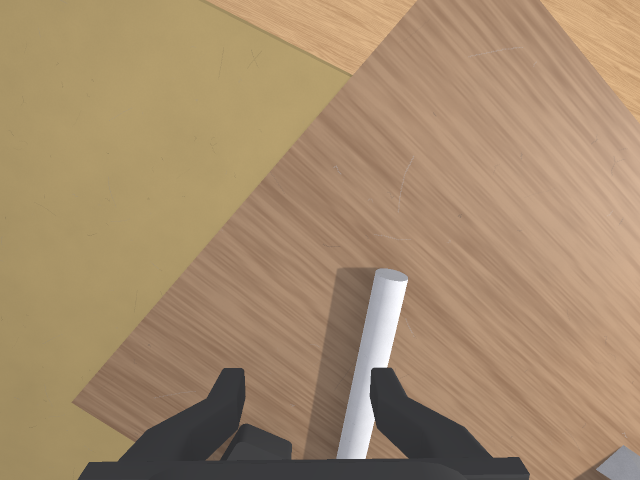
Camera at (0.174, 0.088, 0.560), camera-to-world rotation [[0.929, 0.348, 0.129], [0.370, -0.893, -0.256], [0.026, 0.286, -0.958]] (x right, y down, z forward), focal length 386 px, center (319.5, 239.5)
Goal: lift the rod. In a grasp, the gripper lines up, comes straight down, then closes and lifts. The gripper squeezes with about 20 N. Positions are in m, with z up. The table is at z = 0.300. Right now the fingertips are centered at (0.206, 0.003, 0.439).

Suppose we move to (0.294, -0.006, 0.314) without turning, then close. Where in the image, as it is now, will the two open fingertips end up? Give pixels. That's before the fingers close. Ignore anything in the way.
(386, 317) and (450, 317)

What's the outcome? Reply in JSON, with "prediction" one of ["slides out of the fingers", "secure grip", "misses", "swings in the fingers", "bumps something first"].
{"prediction": "bumps something first"}

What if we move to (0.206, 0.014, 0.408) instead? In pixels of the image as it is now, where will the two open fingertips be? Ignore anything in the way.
(263, 319) and (368, 319)

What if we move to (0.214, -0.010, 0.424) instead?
(257, 392) and (368, 391)

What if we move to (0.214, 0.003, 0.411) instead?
(271, 348) and (375, 348)

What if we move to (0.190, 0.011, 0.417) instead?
(221, 323) and (333, 323)

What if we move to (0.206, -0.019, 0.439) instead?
(226, 430) and (347, 429)

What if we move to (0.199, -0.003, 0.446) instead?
(214, 404) and (346, 404)

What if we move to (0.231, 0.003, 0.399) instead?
(308, 345) and (404, 345)

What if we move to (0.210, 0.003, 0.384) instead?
(269, 316) and (360, 316)
